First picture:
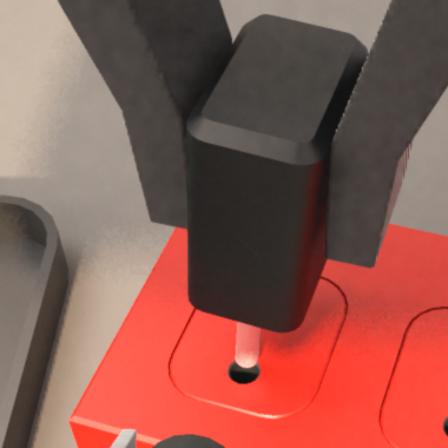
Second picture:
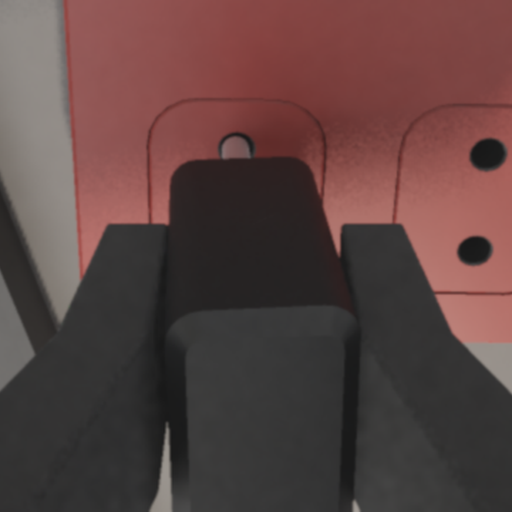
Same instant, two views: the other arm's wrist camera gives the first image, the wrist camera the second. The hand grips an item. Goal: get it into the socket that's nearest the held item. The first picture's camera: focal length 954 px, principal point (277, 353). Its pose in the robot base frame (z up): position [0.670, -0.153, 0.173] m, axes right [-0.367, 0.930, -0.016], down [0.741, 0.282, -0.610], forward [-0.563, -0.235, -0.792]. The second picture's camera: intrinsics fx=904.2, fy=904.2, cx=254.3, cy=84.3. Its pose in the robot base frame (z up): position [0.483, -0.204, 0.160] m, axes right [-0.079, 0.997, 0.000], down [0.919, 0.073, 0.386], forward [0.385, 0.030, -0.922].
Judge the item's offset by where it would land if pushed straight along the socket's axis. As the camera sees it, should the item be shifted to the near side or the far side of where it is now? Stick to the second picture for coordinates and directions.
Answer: the far side
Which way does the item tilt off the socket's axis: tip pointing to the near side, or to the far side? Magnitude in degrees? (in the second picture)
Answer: 2° to the far side
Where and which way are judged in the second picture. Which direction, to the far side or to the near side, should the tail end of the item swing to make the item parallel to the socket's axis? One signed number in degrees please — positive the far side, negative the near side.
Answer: 2
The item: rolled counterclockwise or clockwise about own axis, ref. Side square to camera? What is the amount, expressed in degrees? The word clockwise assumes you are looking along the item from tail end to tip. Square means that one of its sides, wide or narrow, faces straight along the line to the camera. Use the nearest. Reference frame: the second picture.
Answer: 5° clockwise
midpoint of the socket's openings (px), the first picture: (260, 334)
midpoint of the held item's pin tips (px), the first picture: (261, 324)
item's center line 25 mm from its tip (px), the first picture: (269, 234)
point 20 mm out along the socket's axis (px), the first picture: (256, 266)
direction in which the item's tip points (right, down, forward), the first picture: [-0.07, 0.62, 0.78]
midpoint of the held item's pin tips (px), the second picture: (235, 198)
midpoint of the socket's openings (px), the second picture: (235, 198)
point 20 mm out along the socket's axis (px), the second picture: (233, 265)
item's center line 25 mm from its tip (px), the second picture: (245, 279)
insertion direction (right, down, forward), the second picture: [0.00, -0.39, 0.92]
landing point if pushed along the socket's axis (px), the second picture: (235, 193)
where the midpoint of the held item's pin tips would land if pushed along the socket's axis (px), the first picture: (261, 330)
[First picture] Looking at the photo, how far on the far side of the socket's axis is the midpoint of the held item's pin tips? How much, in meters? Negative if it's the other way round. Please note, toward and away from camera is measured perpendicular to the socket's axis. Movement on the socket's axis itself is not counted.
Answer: 0.0010
